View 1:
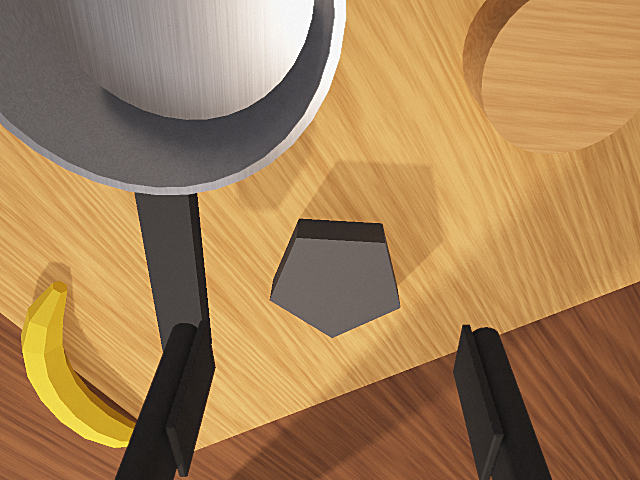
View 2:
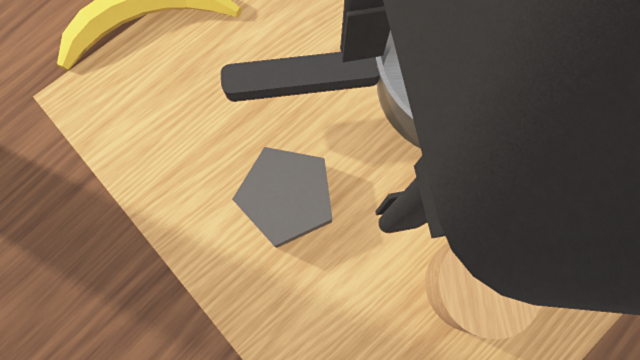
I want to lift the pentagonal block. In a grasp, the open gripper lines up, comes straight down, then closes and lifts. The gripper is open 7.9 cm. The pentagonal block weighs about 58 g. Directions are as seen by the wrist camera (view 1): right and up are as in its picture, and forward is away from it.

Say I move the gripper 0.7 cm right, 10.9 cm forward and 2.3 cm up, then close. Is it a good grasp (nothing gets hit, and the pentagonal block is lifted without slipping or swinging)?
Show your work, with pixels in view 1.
Open fingertips: [268, 260] and [415, 262]
Their height above the table: 1.1 cm
Way in: clear.
The fingers overlap it by 0.7 cm from their tips.
Width at the pads: 6.3 cm
Once gripped, the pads press on it about 20° from head-on.
Weight: about 58 g
Center of mass: [336, 276], 1.2 cm horizontally from the middle of where it's gripped
The pads can hold that.
Answer: Yes.
